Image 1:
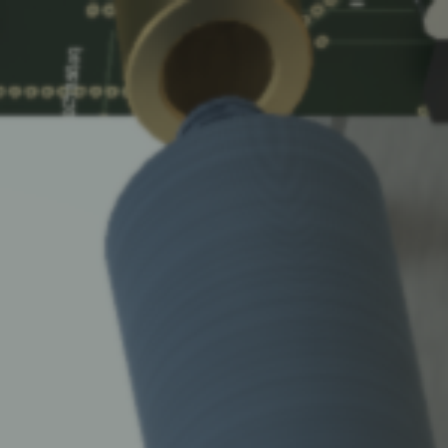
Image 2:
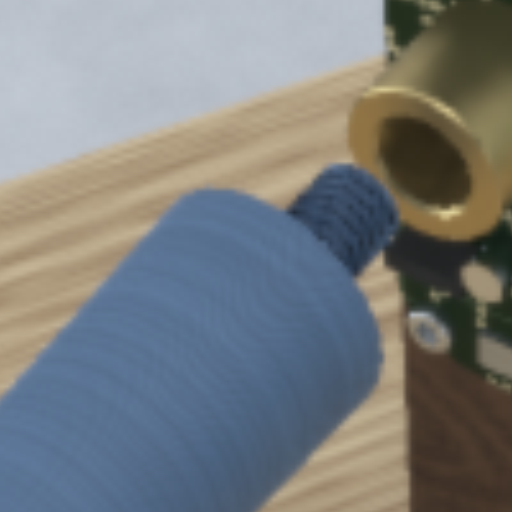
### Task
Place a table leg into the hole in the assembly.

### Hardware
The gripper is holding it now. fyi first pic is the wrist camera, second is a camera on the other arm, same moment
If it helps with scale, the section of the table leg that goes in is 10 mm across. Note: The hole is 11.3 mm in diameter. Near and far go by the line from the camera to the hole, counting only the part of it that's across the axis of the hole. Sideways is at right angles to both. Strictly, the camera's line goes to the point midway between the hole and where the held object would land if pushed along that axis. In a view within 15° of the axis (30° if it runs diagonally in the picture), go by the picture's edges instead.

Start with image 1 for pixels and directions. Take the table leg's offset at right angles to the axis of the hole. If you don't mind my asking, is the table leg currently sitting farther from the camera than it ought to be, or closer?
farther
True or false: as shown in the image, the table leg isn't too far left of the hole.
False
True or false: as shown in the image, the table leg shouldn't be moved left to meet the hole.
True
